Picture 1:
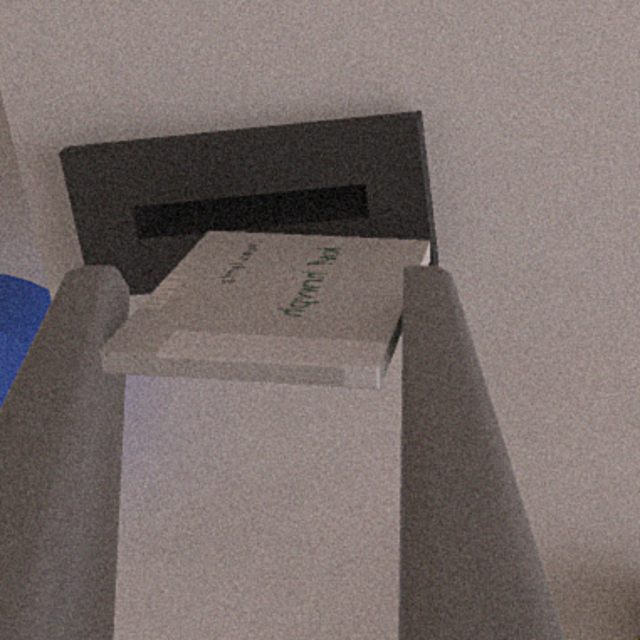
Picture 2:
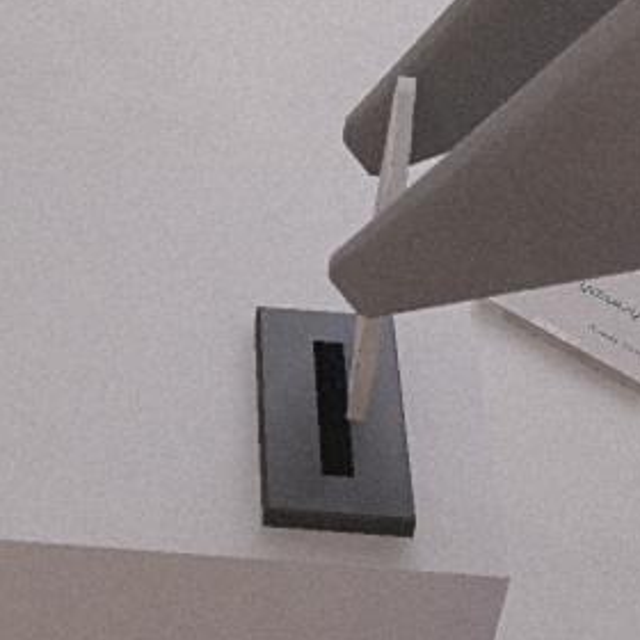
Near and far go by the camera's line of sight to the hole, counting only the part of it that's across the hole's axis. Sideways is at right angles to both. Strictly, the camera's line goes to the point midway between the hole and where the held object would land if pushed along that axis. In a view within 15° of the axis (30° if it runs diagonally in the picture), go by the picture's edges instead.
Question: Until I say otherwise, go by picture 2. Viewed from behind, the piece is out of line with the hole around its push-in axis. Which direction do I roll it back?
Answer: Counterclockwise
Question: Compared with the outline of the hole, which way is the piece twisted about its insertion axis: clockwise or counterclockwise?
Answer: It's twisted clockwise.
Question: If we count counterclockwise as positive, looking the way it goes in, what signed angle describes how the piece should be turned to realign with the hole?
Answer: 6.3°
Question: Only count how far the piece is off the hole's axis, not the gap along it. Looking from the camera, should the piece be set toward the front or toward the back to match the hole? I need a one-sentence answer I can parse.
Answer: It should be set toward the front.
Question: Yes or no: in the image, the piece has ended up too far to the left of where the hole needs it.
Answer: No
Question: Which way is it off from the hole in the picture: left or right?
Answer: Right
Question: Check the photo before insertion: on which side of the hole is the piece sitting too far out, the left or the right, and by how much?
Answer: The right, 2 mm
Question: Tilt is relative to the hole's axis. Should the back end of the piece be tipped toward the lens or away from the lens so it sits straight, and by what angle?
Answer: Away from the lens, 6.1°
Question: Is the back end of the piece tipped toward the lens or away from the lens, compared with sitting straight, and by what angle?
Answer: Toward the lens, 6.1°
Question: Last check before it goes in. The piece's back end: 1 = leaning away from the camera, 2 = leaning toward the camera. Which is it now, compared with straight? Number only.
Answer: 2
